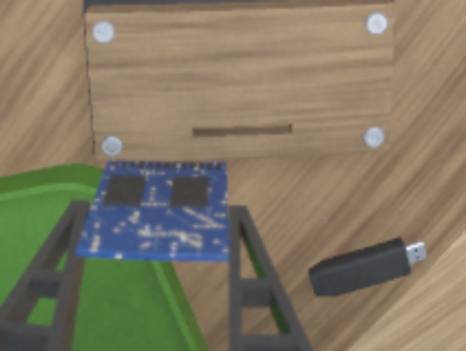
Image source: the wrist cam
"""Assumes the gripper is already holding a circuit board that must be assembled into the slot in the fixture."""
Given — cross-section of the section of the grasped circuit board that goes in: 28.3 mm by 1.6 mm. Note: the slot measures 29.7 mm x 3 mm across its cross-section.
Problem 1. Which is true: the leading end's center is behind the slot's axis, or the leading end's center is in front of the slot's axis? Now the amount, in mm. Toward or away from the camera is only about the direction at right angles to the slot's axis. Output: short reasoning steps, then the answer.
Leading end at (166, 164), slot at (242, 131)
Gap along the axis ≈ 44.9 mm
Pushed straight in, it lands at (177, 99)
Its miss has a component of 29.7 px toward the viewer
Scale that way ≈ 3.05 px/mm
Offset = 29.7 / 3.05 = 9.7 mm
Answer: in front, 9.7 mm

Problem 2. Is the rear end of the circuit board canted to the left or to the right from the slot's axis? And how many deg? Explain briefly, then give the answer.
Leading end at (166, 164)
30 mm back along its center line: (156, 227)
If it were straight, that would be at (156, 227)
The difference has a component of 0.0 px to the left
At about 5.04 px/mm, that's 0.0 / 5.04 = 0.0 mm
Its rear end leans asin(0.0 / 30) = 0° that way
Answer: 0°

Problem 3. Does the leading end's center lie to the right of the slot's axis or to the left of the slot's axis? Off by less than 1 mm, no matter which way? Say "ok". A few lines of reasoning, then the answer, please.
Leading end at (166, 164), slot at (242, 131)
Gap along the axis ≈ 44.9 mm
Pushed straight in, it lands at (177, 99)
Its miss has a component of 65.9 px to the left
Scale that way ≈ 3.34 px/mm
Offset = 65.9 / 3.34 = 19.7 mm
Answer: left

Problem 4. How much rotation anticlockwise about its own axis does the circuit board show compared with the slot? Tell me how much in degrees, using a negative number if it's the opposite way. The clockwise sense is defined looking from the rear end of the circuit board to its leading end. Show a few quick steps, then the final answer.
Across its leading end, its midline runs from (108, 162) to (226, 165)
Matched to the slot, that would run from (108, 164) to (226, 163)
So it's rolled about 2° clockwise
Answer: -2
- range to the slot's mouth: 21.6 cm
